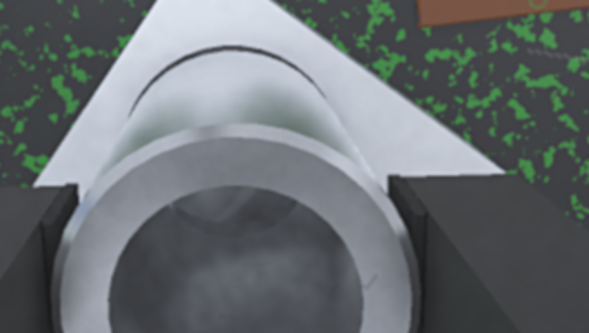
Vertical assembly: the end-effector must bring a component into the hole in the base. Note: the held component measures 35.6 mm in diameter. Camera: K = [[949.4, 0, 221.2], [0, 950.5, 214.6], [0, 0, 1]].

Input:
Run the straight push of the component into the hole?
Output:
Yes. It's lined up and straight, so slide it straight in.
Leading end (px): (232, 164)
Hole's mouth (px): (231, 155)
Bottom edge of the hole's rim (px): (231, 259)
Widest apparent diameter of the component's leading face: 224 px
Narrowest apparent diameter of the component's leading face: 217 px
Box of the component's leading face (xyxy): [121, 51, 344, 270]
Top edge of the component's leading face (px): (233, 51)
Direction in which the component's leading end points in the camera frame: [0.01, -0.27, 0.96]
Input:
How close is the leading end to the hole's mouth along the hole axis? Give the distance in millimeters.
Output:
Hard to tell from nearly end-on: roughly 0 to 11 mm. A side view would help.
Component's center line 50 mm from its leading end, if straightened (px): (235, 267)
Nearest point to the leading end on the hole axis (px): (231, 163)
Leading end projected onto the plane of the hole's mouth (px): (232, 156)
